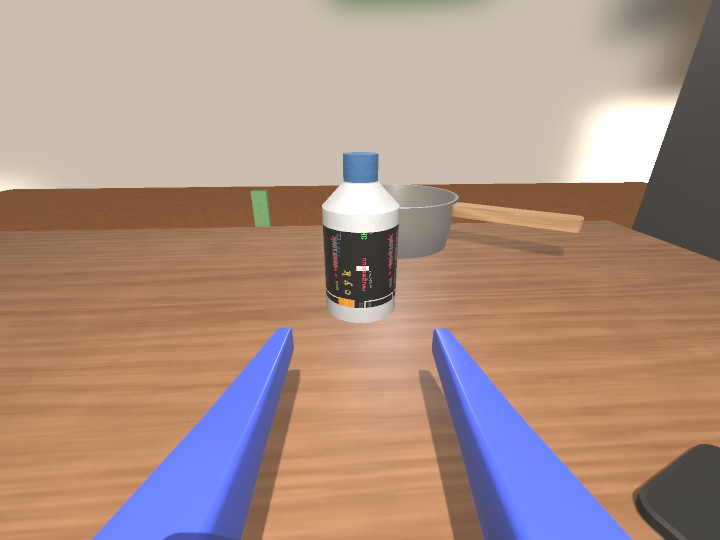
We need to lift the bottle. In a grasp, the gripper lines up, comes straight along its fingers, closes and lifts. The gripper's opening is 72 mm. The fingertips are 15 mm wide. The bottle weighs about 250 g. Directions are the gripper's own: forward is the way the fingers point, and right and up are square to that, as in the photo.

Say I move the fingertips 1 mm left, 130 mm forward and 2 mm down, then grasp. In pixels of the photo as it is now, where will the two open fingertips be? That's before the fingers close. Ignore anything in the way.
(320, 251) and (402, 252)

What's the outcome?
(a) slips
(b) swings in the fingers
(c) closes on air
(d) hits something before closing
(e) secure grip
e

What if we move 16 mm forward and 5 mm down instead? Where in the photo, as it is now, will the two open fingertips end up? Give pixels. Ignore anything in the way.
(299, 330) and (426, 330)
